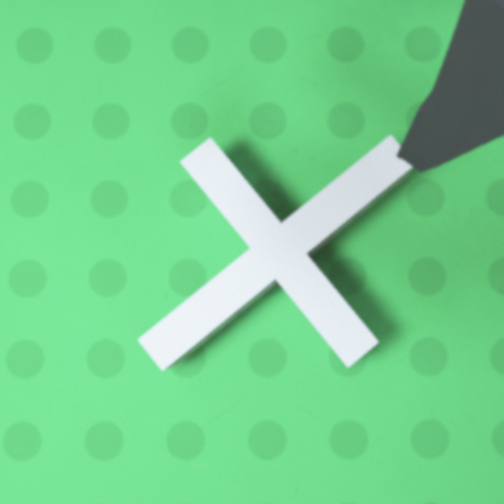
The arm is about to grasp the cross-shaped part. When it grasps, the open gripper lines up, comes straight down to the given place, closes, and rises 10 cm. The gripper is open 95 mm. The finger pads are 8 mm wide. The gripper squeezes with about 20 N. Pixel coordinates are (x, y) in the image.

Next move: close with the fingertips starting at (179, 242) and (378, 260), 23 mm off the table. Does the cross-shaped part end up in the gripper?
Yes.
